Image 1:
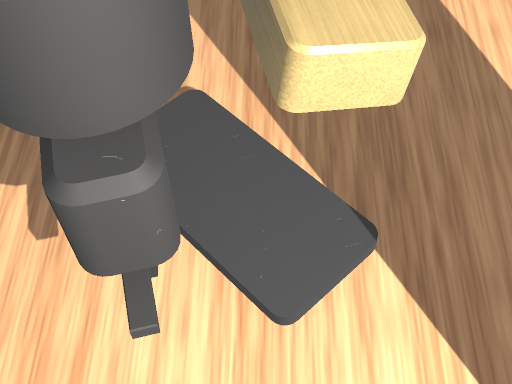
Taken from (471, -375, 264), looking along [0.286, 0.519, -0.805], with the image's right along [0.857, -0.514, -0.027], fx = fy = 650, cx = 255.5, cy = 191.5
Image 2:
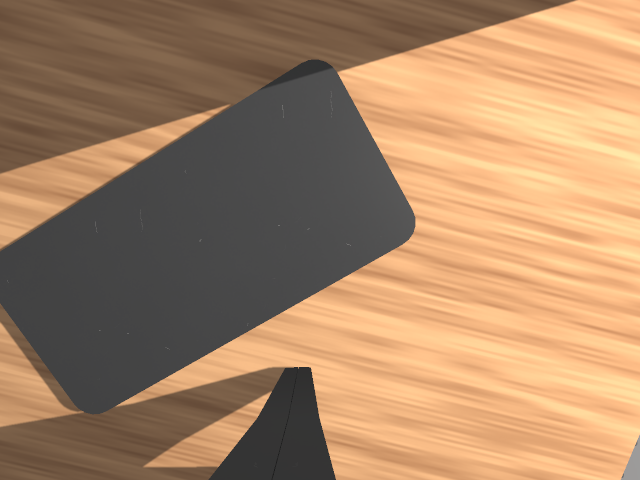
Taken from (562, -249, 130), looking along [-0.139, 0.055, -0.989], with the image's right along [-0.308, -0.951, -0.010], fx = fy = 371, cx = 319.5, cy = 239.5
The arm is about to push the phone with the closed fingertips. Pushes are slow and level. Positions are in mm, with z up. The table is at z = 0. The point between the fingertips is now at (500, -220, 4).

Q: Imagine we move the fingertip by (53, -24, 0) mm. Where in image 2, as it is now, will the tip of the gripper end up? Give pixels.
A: (314, 212)

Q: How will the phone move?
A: It slides, and turns counterclockwise by about 20° (seen from above).
